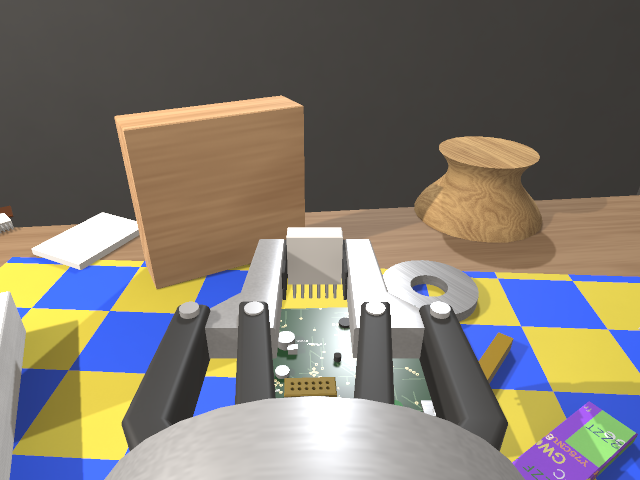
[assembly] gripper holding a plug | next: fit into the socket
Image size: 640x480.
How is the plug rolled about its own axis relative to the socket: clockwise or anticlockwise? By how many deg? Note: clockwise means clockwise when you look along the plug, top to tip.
2.2° clockwise
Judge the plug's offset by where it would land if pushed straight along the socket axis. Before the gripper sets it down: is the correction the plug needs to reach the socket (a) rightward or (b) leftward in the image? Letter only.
b
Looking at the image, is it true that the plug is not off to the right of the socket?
No
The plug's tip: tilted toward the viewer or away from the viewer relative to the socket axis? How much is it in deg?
0.0°
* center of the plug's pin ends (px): (314, 295)
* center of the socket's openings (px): (310, 385)
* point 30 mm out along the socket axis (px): (309, 320)
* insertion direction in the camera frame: [0.00, 0.86, 0.50]
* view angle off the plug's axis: 53.5°
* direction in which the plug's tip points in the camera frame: [0.00, 0.86, 0.50]
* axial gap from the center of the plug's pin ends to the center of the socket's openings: 40.3 mm
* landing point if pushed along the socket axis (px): (314, 385)
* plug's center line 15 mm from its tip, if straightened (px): (314, 254)
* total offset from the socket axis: 1.6 mm
